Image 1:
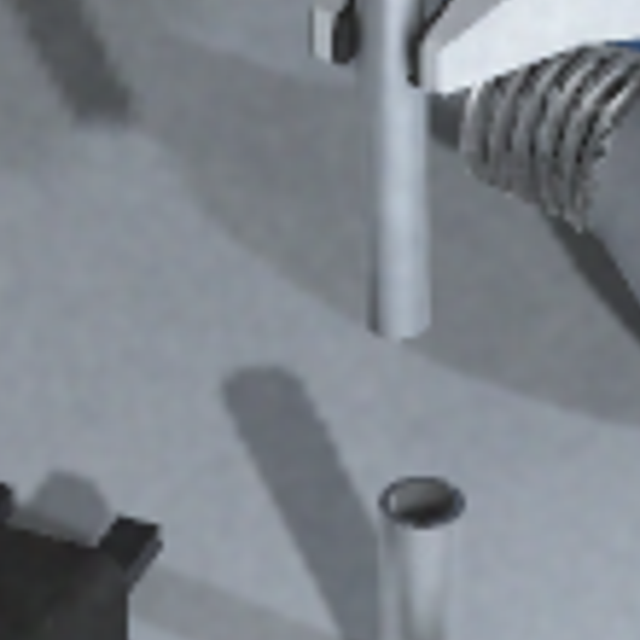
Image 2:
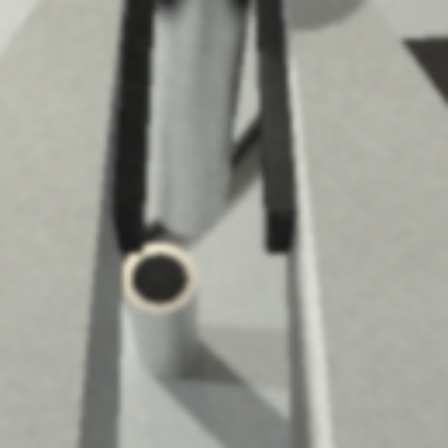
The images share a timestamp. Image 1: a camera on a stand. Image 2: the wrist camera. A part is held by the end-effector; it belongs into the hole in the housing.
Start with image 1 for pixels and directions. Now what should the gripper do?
Shift the part 0.0036 m to the right and 0.0033 m nearer to the camera. Then slide it straight in.
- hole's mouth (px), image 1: (421, 502)
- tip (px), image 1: (397, 320)
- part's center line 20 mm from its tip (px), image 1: (394, 184)
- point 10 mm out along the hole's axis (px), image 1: (423, 439)
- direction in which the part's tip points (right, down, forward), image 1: [0.03, 0.71, 0.70]
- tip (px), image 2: (189, 205)
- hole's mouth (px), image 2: (159, 278)
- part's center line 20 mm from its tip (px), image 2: (195, 114)
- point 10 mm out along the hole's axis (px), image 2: (156, 249)
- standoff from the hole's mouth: 0.0260 m
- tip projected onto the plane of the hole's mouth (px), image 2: (191, 287)
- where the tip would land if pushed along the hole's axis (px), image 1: (394, 486)
